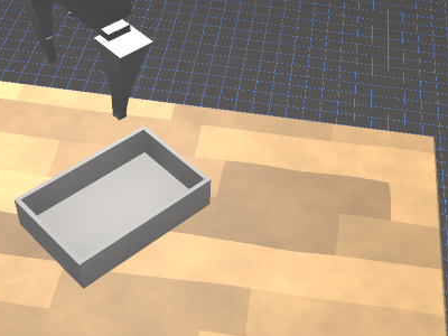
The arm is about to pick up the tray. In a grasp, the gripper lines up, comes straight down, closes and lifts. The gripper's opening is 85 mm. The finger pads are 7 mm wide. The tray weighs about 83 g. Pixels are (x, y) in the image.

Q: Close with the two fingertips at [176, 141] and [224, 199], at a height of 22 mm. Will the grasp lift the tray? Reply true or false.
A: false
